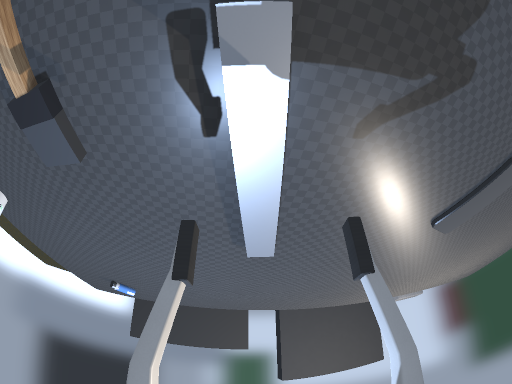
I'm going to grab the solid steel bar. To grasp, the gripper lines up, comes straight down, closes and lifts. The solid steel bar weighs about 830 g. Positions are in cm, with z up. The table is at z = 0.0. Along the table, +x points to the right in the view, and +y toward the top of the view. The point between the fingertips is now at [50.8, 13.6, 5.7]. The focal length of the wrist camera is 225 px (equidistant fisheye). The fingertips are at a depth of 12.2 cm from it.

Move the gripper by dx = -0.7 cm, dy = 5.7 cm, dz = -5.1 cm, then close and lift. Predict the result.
It swings in the fingers, since they grip too far from its center of mass.

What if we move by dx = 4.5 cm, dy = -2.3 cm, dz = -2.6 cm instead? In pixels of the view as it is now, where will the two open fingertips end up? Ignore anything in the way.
[272, 209] and [378, 206]

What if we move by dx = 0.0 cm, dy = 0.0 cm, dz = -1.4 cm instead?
[200, 205] and [339, 203]

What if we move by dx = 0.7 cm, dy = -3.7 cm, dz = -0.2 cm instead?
[219, 249] and [336, 246]
